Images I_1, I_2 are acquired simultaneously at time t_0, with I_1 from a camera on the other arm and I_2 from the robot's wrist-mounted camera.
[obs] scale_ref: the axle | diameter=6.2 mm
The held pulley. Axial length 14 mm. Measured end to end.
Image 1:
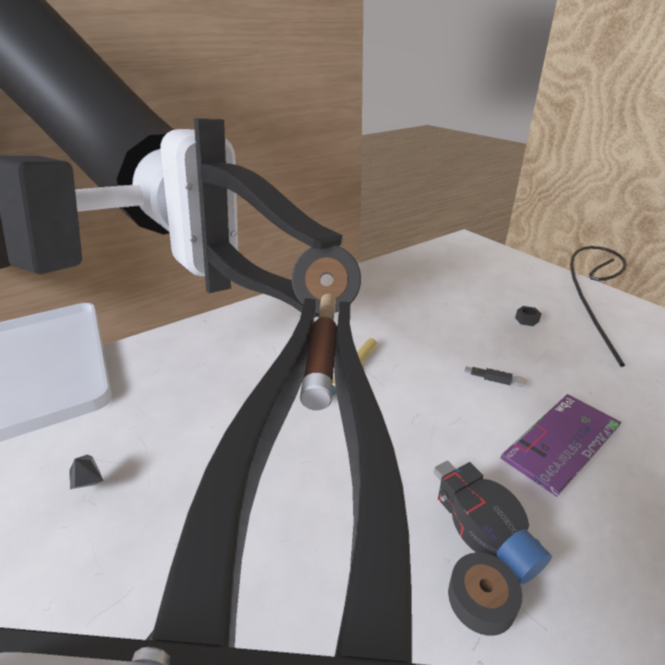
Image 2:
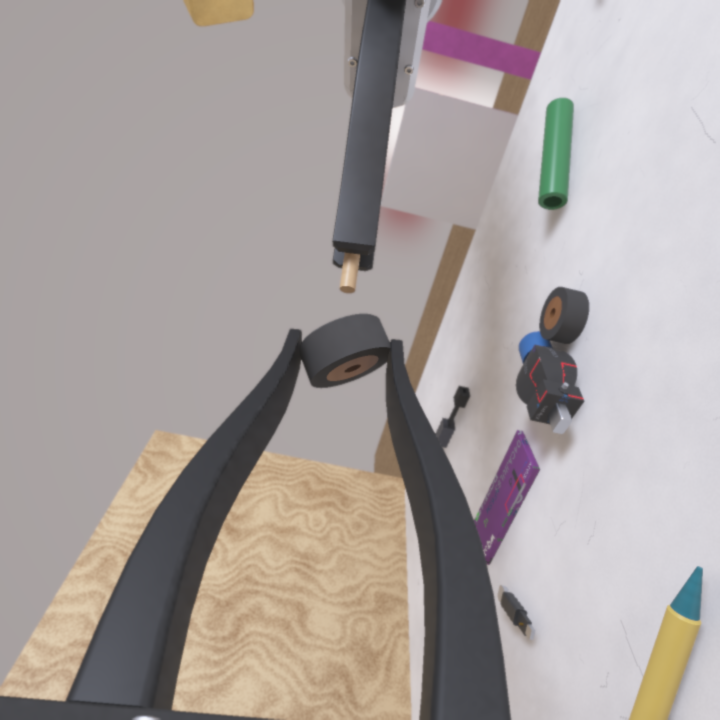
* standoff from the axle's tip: 20.3 mm
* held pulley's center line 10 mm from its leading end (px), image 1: (326,280)
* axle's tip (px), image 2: (347,289)
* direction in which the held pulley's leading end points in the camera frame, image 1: [0.01, 0.06, -1.00]
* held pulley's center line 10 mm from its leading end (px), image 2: (348,359)

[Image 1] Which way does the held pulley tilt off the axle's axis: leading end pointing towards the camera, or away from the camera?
towards
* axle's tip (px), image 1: (328,300)
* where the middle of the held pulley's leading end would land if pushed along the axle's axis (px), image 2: (346,286)
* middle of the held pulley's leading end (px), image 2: (339,335)
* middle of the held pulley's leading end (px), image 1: (326,278)
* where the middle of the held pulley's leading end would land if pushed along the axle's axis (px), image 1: (323,298)
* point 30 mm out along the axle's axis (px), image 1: (332,272)
